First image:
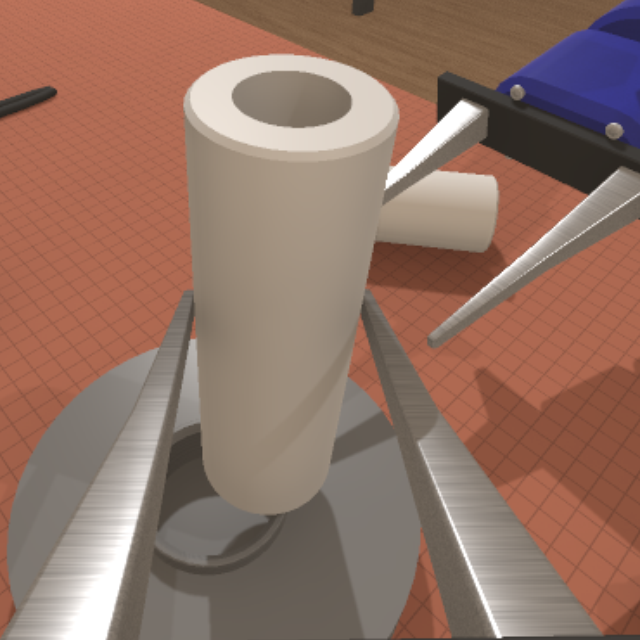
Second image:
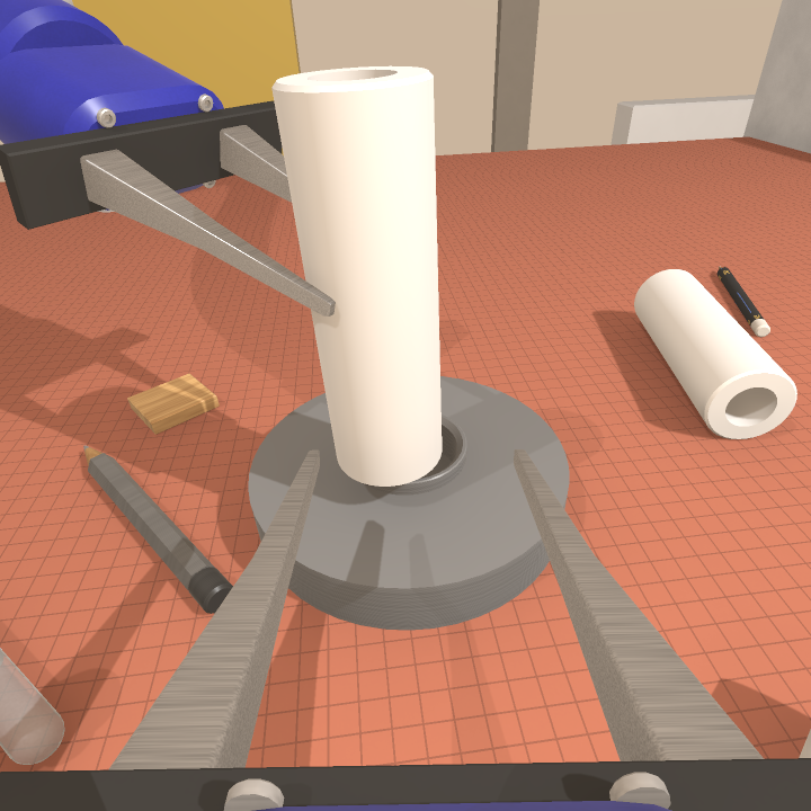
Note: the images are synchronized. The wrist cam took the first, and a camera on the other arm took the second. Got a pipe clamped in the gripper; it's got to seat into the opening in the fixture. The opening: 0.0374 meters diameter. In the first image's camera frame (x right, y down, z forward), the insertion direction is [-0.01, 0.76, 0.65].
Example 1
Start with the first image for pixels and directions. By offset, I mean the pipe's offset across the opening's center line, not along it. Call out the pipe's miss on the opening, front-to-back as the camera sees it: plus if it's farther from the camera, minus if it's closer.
+3.4 mm

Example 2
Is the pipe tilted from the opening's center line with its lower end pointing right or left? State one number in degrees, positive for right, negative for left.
-1.9

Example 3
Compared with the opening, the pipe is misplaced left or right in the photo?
Right
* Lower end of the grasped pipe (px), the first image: (266,452)
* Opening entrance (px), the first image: (211,484)
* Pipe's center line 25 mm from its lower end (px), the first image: (270,399)
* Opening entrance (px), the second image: (406,442)
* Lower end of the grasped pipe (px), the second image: (389,449)
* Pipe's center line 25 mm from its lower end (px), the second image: (383,388)
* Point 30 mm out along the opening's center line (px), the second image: (403,372)
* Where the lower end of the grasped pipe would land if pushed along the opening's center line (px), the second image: (390,469)
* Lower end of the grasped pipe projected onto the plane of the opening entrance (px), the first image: (266,469)
